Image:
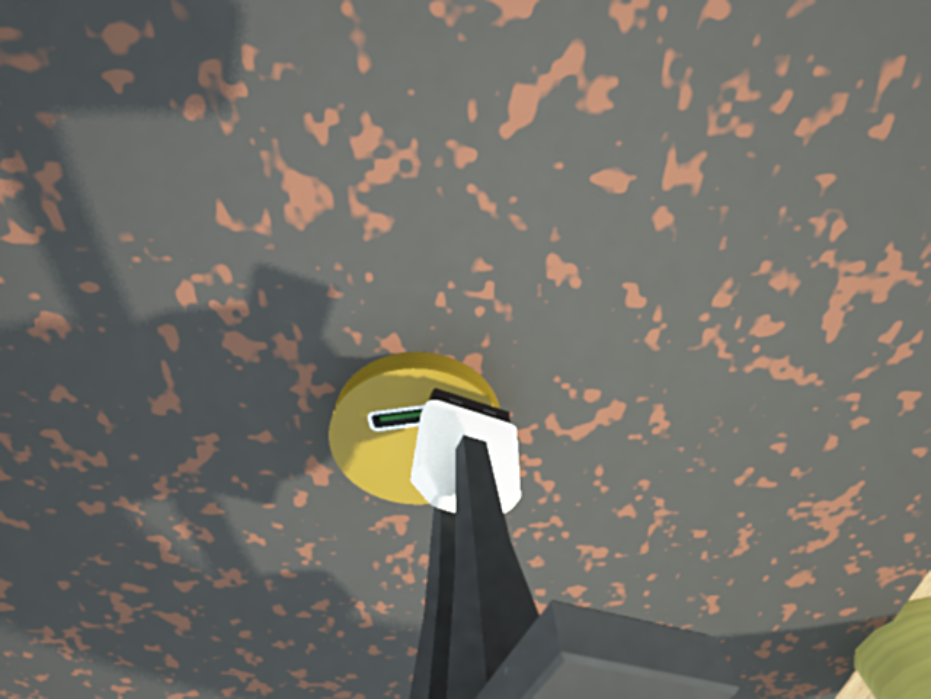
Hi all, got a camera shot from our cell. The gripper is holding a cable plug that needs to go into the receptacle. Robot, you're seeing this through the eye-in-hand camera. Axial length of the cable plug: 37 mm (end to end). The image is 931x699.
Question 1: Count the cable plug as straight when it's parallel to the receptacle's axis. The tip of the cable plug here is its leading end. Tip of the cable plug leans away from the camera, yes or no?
No
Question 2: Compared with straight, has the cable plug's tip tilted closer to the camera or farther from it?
Closer to the camera.
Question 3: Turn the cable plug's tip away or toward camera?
away
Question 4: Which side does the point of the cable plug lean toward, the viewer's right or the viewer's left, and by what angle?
The viewer's right, 4°
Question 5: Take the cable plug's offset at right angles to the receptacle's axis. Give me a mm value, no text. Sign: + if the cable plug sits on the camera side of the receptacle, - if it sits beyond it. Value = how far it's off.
10.1
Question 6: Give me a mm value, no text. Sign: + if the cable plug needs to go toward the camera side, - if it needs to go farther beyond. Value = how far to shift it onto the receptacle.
-10.1
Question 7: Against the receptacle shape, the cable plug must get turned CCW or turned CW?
CCW
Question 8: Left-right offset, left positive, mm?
-18.6 mm
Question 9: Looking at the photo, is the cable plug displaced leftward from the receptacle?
No
